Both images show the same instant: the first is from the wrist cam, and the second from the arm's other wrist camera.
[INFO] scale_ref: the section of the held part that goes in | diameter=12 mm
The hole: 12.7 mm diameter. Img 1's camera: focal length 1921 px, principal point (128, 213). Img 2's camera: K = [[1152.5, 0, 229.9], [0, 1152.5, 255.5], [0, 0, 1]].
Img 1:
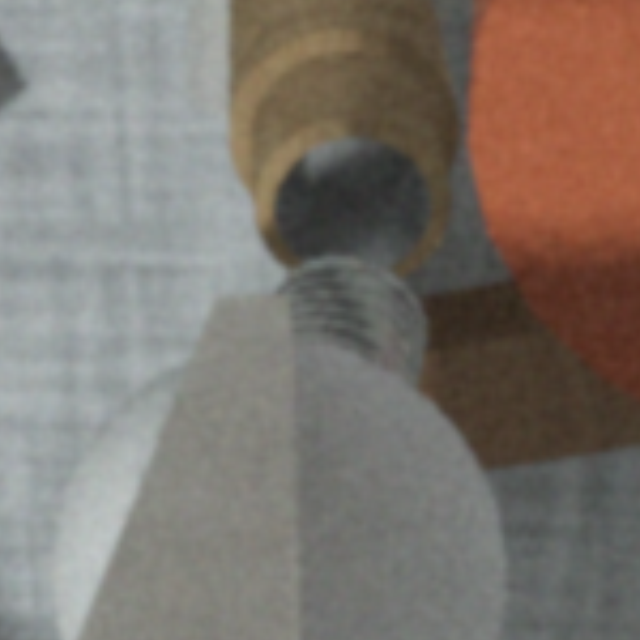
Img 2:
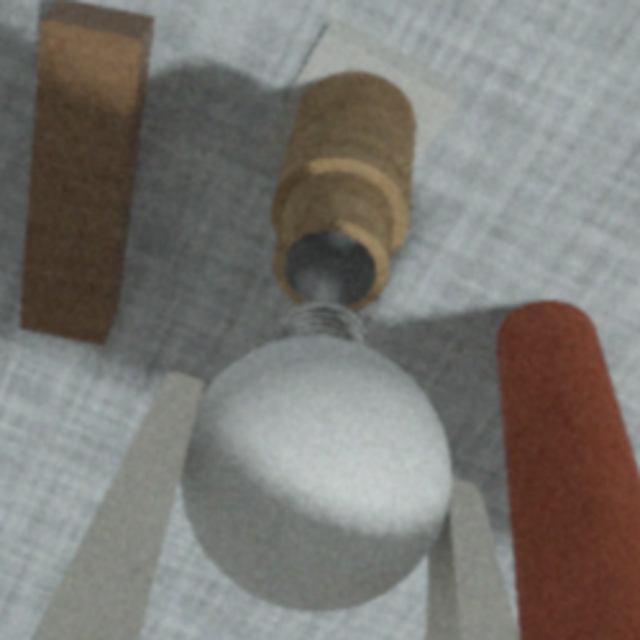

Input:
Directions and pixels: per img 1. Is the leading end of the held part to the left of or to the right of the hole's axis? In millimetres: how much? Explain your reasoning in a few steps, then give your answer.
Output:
Leading end at (346, 323), hole at (352, 208)
Gap along the axis ≈ 17.1 mm
Pushed straight in, it lands at (334, 209)
Its miss has a component of 17.7 px left
Scale that way ≈ 12.51 px/mm
Offset = 17.7 / 12.51 = 1.4 mm
So: 1.4 mm left
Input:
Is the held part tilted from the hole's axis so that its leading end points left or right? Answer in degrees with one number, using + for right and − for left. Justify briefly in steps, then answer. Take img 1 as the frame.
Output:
Leading end at (346, 323)
20 mm back along its center line: (299, 490)
If it were straight, that would be at (363, 493)
The difference has a component of 63.8 px left
At about 15.73 px/mm, that's 63.8 / 15.73 = 4.1 mm
Its tail end leans asin(4.1 / 20) = 12° that way, so its leading end points right
So: 12
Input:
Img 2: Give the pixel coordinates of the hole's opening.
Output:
(329, 269)
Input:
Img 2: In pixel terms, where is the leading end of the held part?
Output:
(320, 341)
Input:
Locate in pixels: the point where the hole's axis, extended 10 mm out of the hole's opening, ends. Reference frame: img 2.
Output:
(322, 314)
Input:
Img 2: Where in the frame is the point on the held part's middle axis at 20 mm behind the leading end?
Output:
(316, 429)
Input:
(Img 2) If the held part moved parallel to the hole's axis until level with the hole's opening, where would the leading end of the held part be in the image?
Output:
(333, 262)
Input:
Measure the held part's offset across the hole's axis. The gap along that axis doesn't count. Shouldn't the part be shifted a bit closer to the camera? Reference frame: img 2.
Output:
No
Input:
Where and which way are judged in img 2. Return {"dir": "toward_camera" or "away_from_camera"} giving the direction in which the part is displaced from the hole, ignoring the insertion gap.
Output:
{"dir": "toward_camera"}
